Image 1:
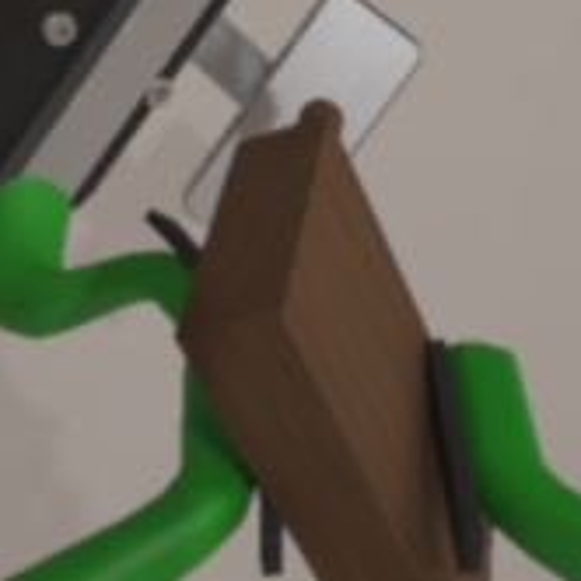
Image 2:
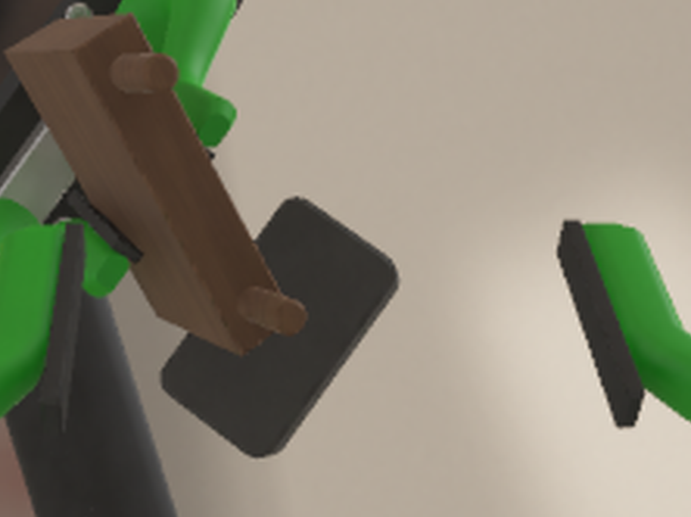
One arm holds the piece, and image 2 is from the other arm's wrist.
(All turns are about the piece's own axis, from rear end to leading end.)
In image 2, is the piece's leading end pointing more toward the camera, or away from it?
Toward

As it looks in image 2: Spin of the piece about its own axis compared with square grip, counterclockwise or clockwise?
Clockwise

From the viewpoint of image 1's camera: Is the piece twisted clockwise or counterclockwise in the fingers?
Counterclockwise

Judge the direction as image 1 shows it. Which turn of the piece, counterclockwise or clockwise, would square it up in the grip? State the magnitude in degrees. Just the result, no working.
Clockwise, 25°

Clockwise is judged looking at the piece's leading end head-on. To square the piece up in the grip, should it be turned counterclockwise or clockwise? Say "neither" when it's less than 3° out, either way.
Counterclockwise
